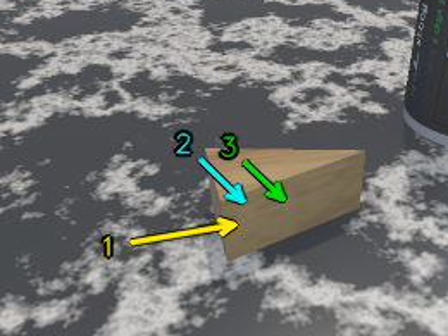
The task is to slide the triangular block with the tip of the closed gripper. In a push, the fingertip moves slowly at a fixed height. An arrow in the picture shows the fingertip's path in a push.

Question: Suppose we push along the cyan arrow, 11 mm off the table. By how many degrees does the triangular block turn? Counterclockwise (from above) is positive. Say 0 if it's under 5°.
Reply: 33
